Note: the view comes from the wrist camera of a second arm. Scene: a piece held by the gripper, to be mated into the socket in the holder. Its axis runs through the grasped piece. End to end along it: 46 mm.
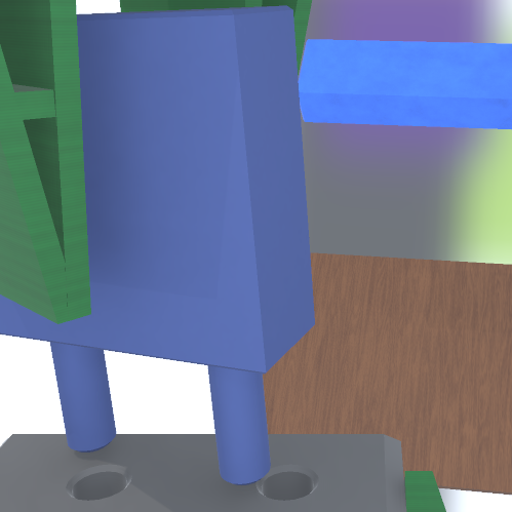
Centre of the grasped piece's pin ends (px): x=166, y=457
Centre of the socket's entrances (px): x=193, y=481
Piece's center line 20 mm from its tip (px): x=142, y=282
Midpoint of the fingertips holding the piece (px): x=120, y=268
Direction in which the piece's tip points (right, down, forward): [0.04, 0.96, 0.27]
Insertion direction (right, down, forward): [0.00, 0.98, 0.22]
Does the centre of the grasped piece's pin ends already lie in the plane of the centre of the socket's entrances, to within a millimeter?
Yes
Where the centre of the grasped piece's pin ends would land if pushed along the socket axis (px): x=166, y=464
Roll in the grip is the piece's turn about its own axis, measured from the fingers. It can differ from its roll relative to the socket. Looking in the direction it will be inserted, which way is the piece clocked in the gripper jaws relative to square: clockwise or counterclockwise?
Counterclockwise
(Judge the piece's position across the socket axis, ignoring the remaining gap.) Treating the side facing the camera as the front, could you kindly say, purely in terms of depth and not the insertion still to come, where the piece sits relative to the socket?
Behind it
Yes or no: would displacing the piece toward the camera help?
Yes
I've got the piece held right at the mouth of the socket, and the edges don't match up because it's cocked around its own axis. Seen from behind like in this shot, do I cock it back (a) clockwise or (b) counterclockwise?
b
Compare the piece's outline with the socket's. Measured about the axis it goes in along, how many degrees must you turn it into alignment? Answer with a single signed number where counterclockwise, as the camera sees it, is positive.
+21 degrees
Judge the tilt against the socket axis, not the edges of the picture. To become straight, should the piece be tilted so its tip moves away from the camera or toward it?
It should be tilted so its tip moves toward the camera.
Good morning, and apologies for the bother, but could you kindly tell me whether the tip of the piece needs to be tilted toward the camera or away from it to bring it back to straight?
Toward
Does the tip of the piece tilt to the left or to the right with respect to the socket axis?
Right
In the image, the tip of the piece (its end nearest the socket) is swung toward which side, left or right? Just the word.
right
